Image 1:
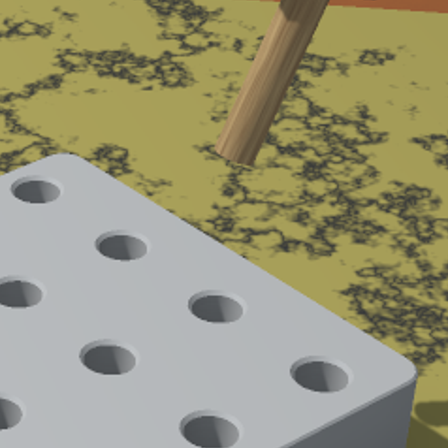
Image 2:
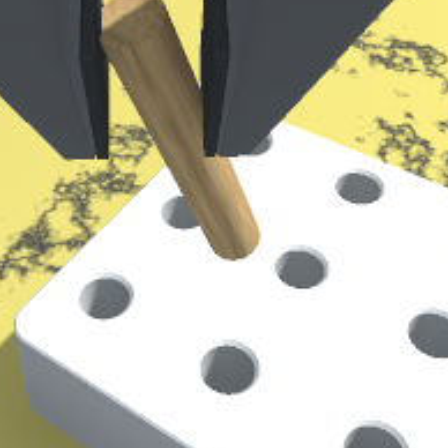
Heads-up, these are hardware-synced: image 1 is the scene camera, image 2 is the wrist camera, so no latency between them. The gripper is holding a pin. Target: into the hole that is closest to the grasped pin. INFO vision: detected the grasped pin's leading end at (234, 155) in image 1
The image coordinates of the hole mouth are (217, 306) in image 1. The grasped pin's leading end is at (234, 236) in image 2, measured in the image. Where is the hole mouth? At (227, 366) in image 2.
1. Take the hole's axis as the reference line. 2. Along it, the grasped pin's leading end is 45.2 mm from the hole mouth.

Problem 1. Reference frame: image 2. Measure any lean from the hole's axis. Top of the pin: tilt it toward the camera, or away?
Away

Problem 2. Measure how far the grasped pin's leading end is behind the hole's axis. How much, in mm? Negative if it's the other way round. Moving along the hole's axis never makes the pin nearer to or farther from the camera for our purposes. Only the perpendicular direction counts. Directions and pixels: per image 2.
-1

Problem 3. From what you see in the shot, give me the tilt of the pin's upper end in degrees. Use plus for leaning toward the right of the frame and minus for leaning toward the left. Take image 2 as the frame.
-14°

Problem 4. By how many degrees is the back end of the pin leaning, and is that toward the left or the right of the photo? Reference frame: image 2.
14°, toward the left.
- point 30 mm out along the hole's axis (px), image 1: (227, 208)
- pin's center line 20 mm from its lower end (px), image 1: (267, 82)
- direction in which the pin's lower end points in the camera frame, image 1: [-0.30, 0.84, 0.45]
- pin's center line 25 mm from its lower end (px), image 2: (203, 172)
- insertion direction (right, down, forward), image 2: [0.01, 0.79, 0.62]
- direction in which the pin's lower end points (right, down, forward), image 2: [0.29, 0.58, 0.77]
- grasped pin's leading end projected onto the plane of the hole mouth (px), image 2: (226, 369)
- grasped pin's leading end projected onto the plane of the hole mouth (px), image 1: (219, 304)
